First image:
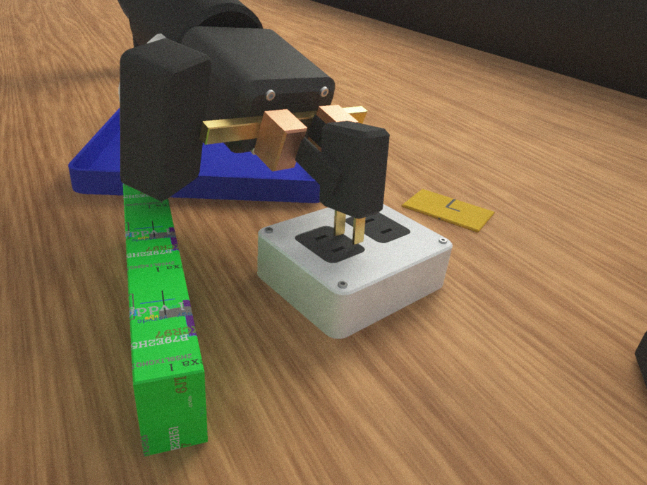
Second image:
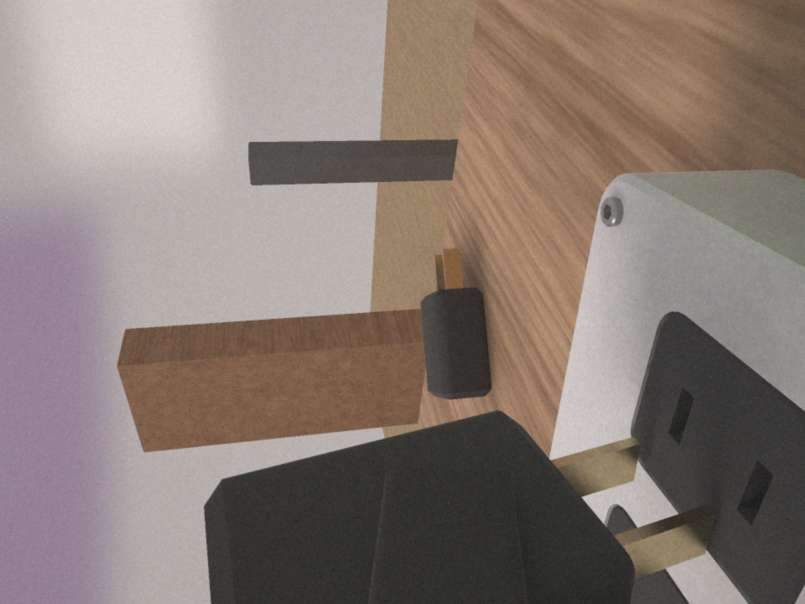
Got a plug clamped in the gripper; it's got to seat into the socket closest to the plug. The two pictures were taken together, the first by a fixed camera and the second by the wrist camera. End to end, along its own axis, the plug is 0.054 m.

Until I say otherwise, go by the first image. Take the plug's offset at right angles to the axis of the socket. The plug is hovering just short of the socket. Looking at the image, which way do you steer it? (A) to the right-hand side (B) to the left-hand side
B
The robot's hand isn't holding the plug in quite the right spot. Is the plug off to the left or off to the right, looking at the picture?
It's off to the right.
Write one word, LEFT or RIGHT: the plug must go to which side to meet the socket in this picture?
LEFT
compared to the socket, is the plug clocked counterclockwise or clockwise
counterclockwise
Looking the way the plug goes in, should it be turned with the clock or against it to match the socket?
With it
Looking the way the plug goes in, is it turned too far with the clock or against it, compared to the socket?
Against it
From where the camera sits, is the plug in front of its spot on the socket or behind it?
behind
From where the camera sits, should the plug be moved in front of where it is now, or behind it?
in front
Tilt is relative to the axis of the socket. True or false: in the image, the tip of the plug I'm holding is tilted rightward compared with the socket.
True
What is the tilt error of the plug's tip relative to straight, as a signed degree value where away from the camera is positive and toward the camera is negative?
-8°
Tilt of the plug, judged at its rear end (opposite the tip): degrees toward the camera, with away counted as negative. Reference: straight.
-8°
